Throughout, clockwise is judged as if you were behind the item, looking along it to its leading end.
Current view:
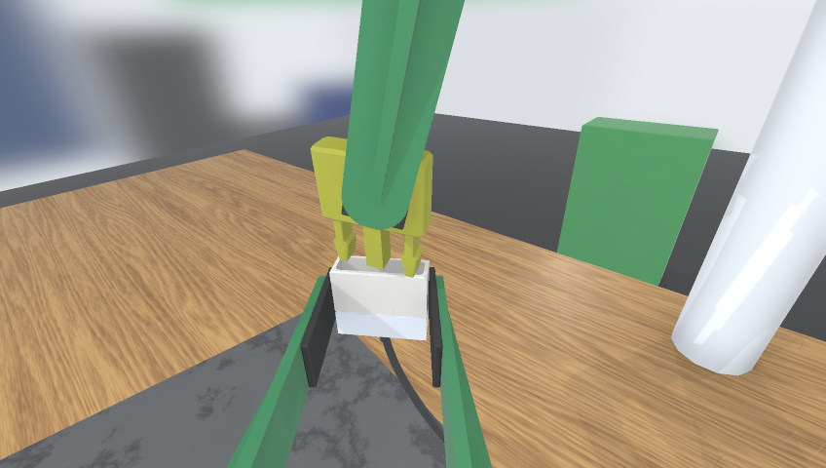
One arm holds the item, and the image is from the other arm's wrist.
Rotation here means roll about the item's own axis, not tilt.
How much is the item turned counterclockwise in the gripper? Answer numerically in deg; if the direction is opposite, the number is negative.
-13
